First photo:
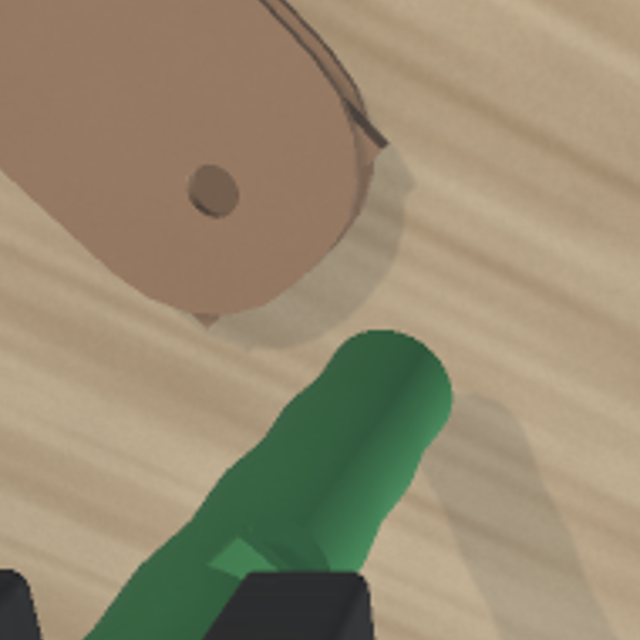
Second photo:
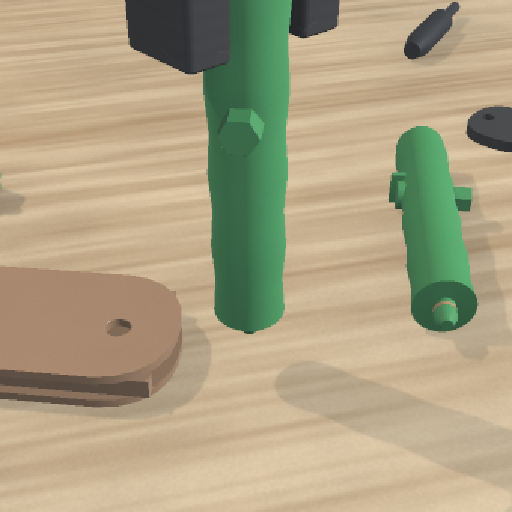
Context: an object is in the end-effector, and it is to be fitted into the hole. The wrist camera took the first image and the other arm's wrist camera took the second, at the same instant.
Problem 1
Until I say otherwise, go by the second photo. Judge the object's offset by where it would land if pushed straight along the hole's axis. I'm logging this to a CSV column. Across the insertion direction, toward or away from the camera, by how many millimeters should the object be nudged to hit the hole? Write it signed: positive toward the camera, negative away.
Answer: -4.8
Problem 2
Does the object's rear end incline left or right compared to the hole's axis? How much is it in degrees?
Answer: Left, 1 degree
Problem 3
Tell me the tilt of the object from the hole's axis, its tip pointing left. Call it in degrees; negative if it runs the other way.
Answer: -1
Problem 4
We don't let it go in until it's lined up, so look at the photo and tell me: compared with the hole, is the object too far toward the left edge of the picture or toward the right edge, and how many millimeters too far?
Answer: Toward the right edge, 27.3 mm
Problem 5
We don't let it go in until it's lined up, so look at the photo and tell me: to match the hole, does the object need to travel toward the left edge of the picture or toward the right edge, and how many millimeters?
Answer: Toward the left edge, 27.3 mm
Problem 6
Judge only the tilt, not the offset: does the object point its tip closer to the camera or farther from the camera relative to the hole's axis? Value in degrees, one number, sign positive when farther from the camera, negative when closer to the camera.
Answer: 4
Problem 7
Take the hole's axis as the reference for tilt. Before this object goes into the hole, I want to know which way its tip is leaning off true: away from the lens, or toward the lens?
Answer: Away from the lens
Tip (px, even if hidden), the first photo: (404, 370)
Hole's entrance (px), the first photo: (212, 191)
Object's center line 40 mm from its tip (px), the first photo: (283, 535)
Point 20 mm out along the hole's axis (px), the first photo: (136, 229)
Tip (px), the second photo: (249, 329)
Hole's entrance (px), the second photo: (117, 327)
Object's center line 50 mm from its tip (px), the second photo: (246, 112)
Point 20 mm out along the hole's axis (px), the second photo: (107, 248)
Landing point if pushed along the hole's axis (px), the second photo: (249, 333)
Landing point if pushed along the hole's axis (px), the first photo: (406, 367)
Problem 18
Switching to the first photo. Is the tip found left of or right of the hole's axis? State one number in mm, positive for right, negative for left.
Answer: 19.4
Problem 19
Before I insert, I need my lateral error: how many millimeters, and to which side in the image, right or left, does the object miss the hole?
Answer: 19.4 mm, right
